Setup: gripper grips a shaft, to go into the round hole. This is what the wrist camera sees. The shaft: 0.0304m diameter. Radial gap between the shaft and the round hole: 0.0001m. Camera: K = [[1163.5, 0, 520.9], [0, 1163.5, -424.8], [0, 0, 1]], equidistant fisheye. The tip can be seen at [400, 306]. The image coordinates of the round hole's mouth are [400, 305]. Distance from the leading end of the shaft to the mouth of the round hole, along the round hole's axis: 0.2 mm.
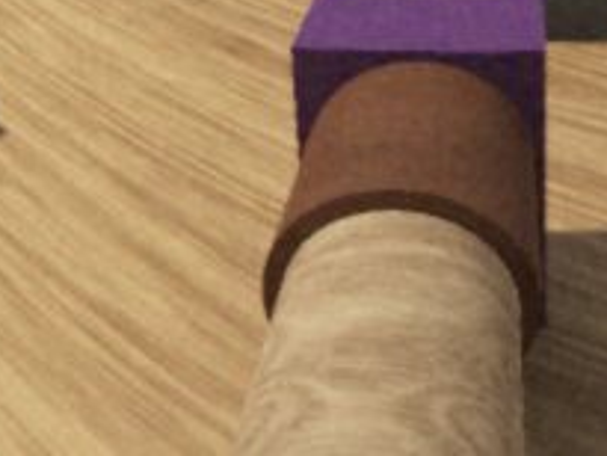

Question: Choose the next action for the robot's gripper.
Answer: It's lined up and straight, so slide it straight in.
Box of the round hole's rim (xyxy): [282, 208, 519, 391]
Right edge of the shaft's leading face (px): [518, 321]
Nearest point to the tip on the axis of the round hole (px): [400, 305]
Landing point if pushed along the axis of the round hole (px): [400, 305]
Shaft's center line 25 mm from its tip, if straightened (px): [382, 427]
